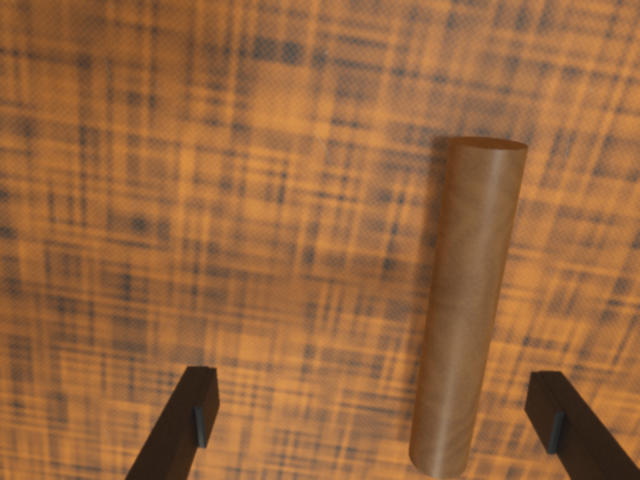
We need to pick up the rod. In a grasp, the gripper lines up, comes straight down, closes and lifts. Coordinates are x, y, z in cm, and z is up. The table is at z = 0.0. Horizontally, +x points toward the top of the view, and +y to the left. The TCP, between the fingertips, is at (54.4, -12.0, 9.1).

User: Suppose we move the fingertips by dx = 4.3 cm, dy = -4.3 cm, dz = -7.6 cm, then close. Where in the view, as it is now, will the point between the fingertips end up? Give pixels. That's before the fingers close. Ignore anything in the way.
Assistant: (479, 155)

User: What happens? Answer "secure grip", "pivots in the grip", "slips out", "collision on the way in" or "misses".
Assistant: secure grip
